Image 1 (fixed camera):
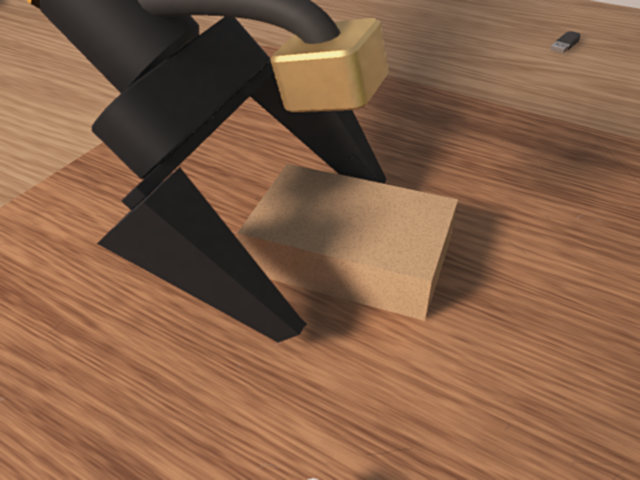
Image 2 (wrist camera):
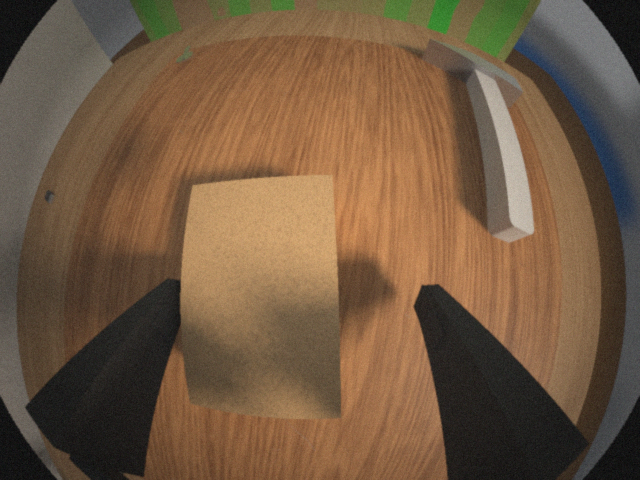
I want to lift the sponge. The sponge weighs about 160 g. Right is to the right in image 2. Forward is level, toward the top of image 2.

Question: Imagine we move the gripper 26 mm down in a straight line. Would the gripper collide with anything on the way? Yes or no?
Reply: Yes
